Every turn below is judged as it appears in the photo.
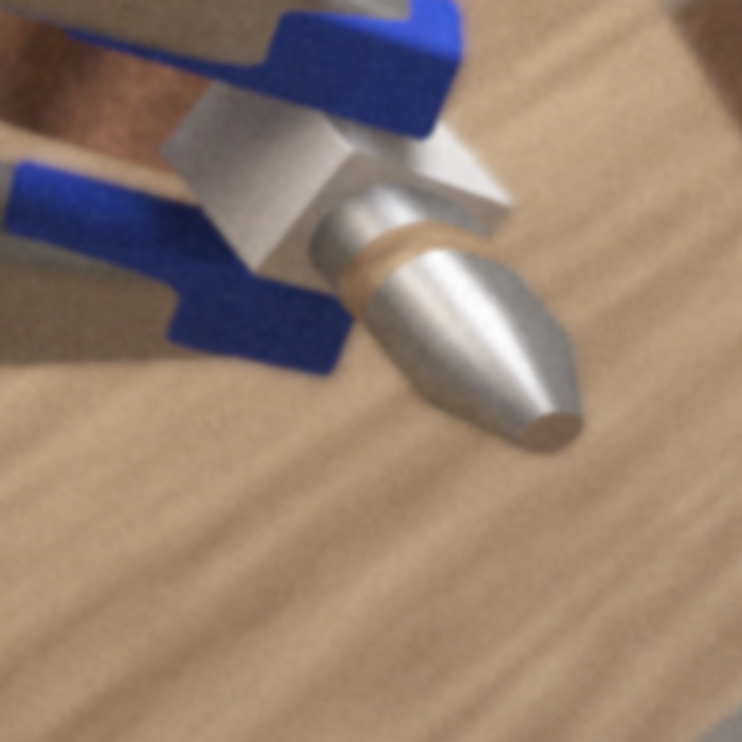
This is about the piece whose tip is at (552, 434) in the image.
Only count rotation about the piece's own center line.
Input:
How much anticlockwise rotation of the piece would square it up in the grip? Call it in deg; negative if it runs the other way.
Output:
19

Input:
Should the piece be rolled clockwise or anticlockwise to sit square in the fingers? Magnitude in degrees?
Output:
19 degrees anticlockwise
